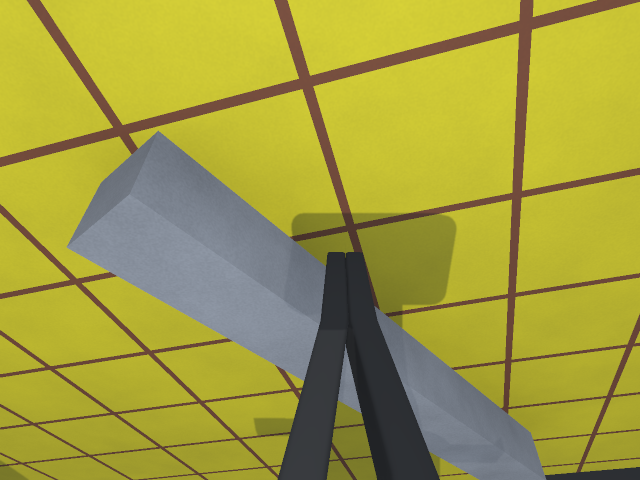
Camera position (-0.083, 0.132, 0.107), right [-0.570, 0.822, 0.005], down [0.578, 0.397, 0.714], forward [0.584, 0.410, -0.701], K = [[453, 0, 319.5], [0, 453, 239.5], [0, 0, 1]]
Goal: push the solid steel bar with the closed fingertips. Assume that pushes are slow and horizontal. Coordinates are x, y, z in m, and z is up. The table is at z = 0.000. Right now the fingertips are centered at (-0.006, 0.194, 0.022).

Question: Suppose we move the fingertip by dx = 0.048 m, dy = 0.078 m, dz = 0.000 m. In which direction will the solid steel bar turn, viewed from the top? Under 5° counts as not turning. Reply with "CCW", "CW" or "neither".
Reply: neither
